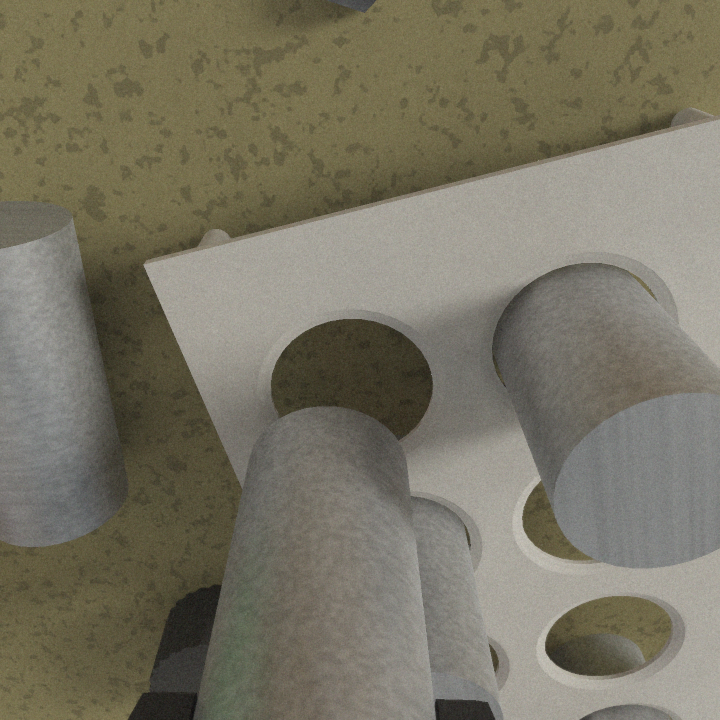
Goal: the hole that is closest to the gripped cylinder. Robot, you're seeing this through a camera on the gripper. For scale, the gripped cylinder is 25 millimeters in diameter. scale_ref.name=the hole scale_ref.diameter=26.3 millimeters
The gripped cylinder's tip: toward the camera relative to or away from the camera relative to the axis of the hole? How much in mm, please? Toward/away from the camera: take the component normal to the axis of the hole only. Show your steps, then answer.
Tip at (328, 472), hole at (351, 395)
Gap along the axis ≈ 7.5 mm
Pushed straight in, it lands at (329, 444)
Its miss has a component of 49.4 px away from the camera
Scale that way ≈ 5.04 px/mm
Offset = 49.4 / 5.04 = 9.8 mm
Answer: away, 9.8 mm
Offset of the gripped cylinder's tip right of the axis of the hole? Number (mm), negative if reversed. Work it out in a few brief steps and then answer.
Tip at (328, 472), hole at (351, 395)
Gap along the axis ≈ 7.5 mm
Pushed straight in, it lands at (329, 444)
Its miss has a component of 21.4 px left
Scale that way ≈ 6.11 px/mm
Offset = 21.4 / 6.11 = 3.5 mm
Answer: -3.5
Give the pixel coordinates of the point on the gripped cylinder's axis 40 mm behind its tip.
(316, 713)
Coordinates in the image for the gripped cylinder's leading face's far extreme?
(327, 531)
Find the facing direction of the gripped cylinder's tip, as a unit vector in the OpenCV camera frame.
[-0.01, -0.49, 0.87]
